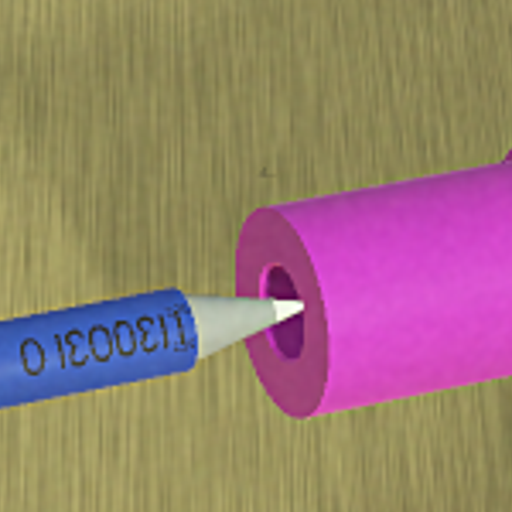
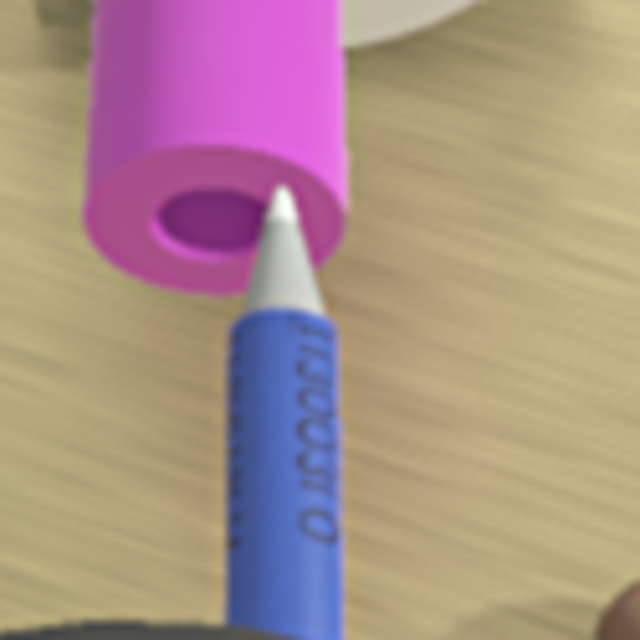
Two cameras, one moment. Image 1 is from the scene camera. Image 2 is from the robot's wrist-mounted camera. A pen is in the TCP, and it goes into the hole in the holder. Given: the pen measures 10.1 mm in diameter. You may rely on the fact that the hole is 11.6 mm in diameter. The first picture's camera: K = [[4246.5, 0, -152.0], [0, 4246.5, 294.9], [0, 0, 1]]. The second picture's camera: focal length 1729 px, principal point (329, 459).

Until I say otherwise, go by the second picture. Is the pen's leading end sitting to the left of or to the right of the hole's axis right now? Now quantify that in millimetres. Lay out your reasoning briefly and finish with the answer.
Leading end at (281, 192), hole at (214, 224)
Gap along the axis ≈ 1.8 mm
Pushed straight in, it lands at (281, 176)
Its miss has a component of 66.0 px to the right
Scale that way ≈ 10.25 px/mm
Offset = 66.0 / 10.25 = 6.4 mm
Final answer: Right, 6.4 mm

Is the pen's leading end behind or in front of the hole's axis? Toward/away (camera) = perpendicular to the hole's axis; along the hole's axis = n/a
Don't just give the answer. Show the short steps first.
The second picture: leading end at (281, 192), hole at (214, 224)
The first picture: leading end at (301, 305), hole at (281, 313)
Let g be the gap along the axis, d the offset away from the second picture's camera, and s the offset to the right in the second picture
s ≈ 6.4 mm
In the second picture it looks -3.2 mm out along the axis: 0.82 g + 0.57 d - 0.01 s = -3.2
In the first picture it looks -0.4 mm across the axis (down is positive): 0.65 d + 0.76 s = -0.4
Solving: g = 1.8 mm, d = -8.1 mm
Final answer: In front
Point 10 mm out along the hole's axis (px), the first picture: (206, 327)
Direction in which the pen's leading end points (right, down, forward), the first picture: [0.94, -0.18, 0.31]
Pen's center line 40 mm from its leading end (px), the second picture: (283, 583)
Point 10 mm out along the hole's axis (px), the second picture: (213, 311)
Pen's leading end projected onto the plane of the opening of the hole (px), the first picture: (314, 302)
